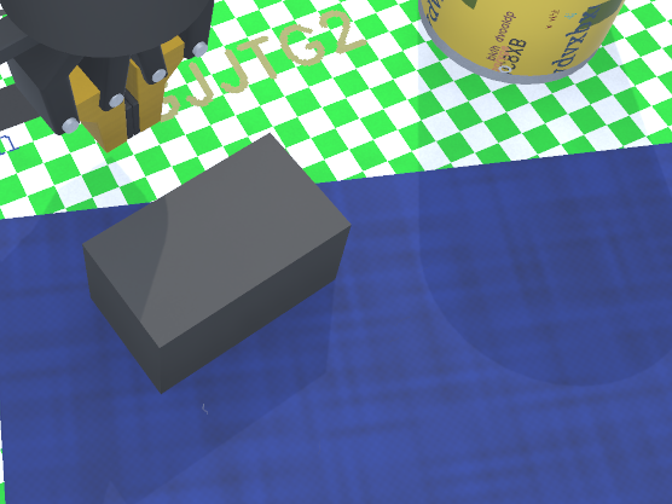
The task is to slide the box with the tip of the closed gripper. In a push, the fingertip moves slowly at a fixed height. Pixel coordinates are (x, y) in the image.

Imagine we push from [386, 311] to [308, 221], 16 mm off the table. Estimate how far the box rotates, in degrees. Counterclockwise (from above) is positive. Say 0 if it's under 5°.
30
